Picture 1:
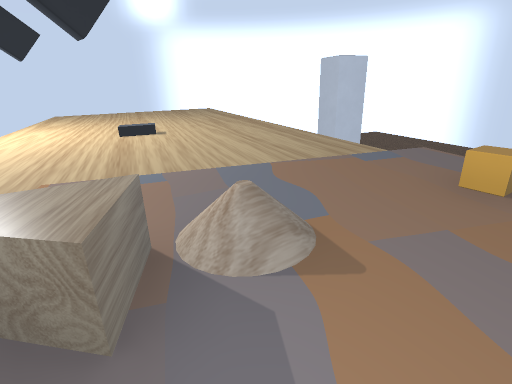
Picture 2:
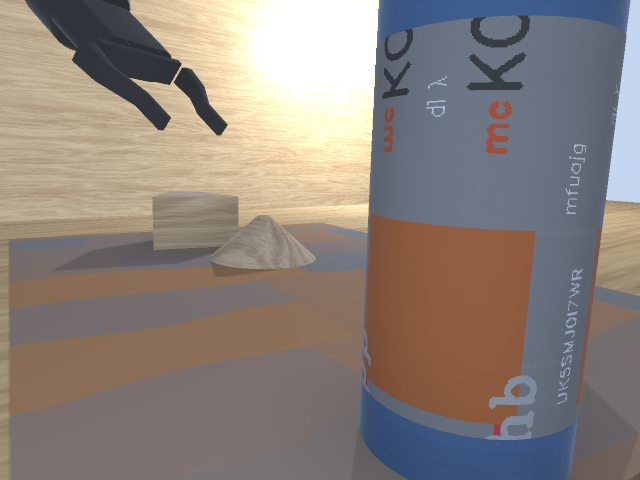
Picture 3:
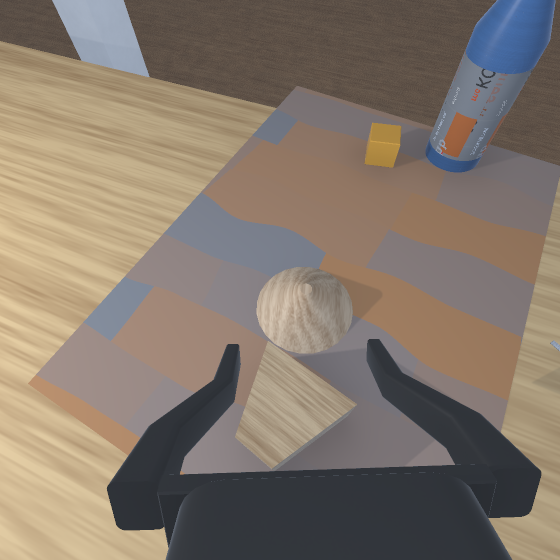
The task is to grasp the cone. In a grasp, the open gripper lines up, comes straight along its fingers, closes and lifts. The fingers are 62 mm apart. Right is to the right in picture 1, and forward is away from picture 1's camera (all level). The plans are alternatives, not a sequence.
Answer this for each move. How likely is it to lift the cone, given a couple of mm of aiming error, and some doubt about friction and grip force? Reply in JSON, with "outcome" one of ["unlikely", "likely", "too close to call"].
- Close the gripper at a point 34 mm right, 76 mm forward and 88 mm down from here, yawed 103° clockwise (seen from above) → {"outcome": "unlikely"}
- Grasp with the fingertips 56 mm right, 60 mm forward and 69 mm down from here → {"outcome": "unlikely"}
